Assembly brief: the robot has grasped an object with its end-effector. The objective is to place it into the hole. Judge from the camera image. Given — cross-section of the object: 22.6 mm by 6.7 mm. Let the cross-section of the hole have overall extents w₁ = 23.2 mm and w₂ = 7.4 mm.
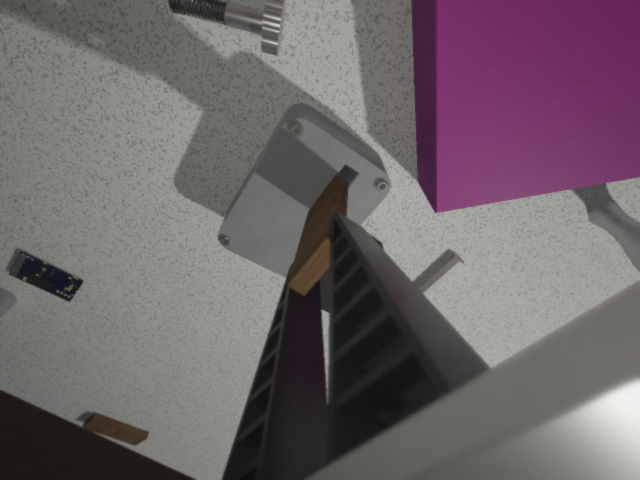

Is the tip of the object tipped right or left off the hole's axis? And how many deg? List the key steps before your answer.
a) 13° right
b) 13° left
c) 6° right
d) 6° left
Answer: Tip at x=327, y=197
50 mm back along its center line: x=316, y=258
If it were straight, that would be at x=332, y=270
The difference has a component of 14.5 px left
At about 3.04 px/mm, that's 14.5 / 3.04 = 4.8 mm
Its back end leans asin(4.8 / 50) = 6° that way, so its tip points right
Final answer: c
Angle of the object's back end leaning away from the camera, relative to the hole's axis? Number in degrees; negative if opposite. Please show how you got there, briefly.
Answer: If it were straight, the object would be seen about 29° from end-on
It's seen about 24° from end-on
Its back end leans 29 - 24 = 5° closer to the camera, so its tip points farther from the camera
Final answer: -5
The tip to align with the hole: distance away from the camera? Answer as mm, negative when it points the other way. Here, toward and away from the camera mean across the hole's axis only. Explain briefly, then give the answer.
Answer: Tip at x=327, y=197, hole at x=336, y=188
Gap along the axis ≈ 2.6 mm
Pushed straight in, it lands at x=327, y=194
Its miss has a component of 5.1 px farther from the camera
Scale that way ≈ 1.95 px/mm
Offset = 5.1 / 1.95 = 2.6 mm
Final answer: -2.6
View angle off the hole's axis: 28°
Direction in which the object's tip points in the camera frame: [0.09, -0.51, 0.86]
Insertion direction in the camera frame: [-0.01, -0.59, 0.81]
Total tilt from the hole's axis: 8°
